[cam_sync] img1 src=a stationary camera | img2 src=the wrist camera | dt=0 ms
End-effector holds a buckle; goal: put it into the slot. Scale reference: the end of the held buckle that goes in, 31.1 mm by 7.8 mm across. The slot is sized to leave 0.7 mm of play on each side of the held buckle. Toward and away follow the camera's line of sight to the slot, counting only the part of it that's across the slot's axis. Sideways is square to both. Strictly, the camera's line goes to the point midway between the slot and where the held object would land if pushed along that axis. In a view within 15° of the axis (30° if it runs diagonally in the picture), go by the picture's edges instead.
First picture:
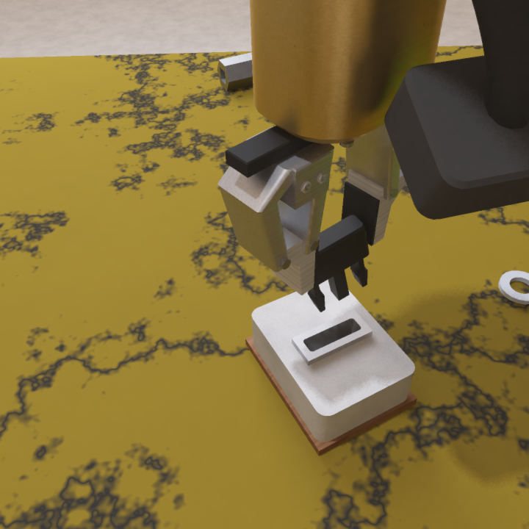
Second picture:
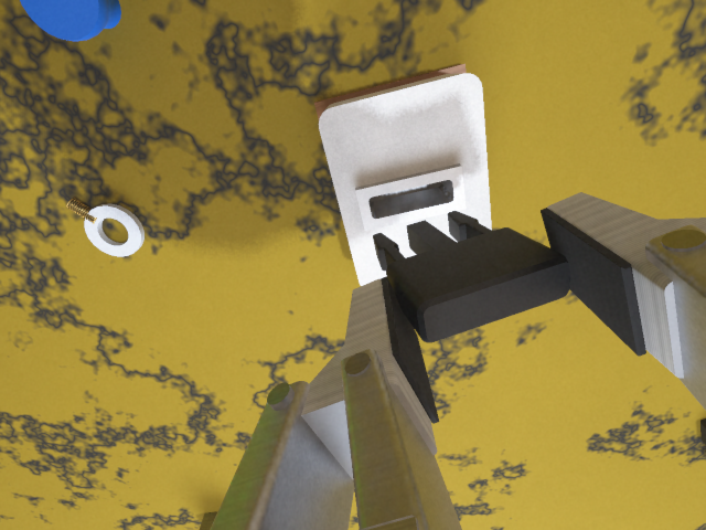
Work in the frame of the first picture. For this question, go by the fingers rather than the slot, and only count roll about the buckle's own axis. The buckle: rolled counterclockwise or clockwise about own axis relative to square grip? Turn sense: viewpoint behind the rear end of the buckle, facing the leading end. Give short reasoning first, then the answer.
Across its leading end, its midline runs from (316, 307) to (363, 279)
Square in the fingers, that would run from (321, 311) to (358, 275)
So it's rolled about 15° clockwise
=> clockwise
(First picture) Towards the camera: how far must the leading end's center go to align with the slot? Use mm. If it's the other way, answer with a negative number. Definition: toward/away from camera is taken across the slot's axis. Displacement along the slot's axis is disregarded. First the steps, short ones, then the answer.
The first picture: leading end at (340, 293), slot at (332, 334)
The second picture: leading end at (416, 233), slot at (411, 199)
Let g be the gap along the axis, d the offset away from the first picture's camera, and s the offset to the right in the first picture
s ≈ 1.8 mm
In the first picture it looks 20.8 mm out along the axis: 0.63 g + 0.78 d = 20.8
In the second picture it looks -3.1 mm across the axis (right is positive): -0.8 d - 0.59 s = -3.1
Solving: g = 29.9 mm, d = 2.5 mm
=> 2.5
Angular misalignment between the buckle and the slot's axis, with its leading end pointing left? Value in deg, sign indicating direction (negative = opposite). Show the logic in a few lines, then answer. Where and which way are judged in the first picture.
Leading end at (340, 293)
30 mm back along its center line: (331, 256)
If it were straight, that would be at (344, 249)
The difference has a component of 12.1 px left
At about 2.18 px/mm, that's 12.1 / 2.18 = 5.6 mm
Its rear end leans asin(5.6 / 30) = 11° that way, so its leading end points right
=> -11
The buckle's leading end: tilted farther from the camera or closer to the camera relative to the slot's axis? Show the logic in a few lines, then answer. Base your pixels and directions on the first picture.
Leading end at (340, 293)
30 mm back along its center line: (331, 256)
If it were straight, that would be at (344, 249)
The difference has a component of 6.5 px closer to the camera
At about 1.48 px/mm, that's 6.5 / 1.48 = 4.4 mm
Its rear end leans asin(4.4 / 30) = 8° that way, so its leading end points farther from the camera
=> farther
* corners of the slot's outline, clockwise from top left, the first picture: (301, 340), (352, 317), (362, 328), (311, 352)
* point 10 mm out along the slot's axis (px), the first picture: (333, 322)
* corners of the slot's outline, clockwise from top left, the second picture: (367, 198), (452, 178), (454, 201), (372, 219)
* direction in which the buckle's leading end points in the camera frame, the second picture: [-0.23, -0.39, 0.89]
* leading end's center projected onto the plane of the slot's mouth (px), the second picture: (404, 203)
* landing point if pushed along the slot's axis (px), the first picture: (336, 331)
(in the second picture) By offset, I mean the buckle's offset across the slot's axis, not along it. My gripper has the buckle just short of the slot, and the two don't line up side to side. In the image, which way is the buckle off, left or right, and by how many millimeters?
Left, 3.1 mm
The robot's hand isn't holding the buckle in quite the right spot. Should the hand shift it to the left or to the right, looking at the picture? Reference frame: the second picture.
It should shift it to the right.
